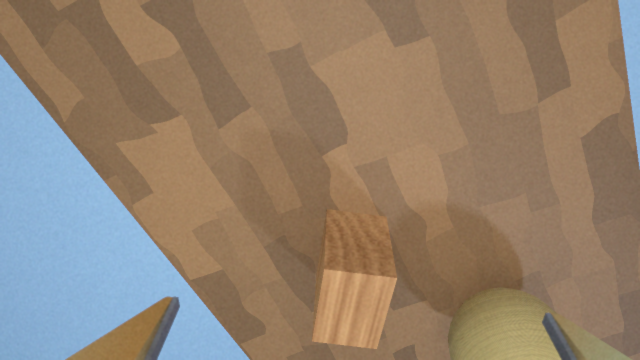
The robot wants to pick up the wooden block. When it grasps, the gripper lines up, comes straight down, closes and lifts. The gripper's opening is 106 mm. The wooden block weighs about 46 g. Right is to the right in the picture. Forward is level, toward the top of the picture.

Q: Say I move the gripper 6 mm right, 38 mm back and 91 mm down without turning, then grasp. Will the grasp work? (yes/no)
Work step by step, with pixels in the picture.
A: Open fingertips: (258, 225) and (461, 233)
Their height above the table: 11 mm
Way in: clear.
The fingers overlap it by 37 mm from their tips.
Width at the pads: 32 mm
Once gripped, the pads press on it head-on.
Weight: about 46 g
Center of mass: (350, 276), 23 mm horizontally from the middle of where it's gripped
The pads can hold that.
Answer: yes

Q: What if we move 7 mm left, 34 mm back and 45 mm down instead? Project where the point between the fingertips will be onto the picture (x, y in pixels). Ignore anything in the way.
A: (333, 285)

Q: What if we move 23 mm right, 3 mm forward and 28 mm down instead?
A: (422, 243)

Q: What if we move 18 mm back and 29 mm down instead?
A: (353, 284)

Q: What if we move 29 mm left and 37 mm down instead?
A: (277, 231)
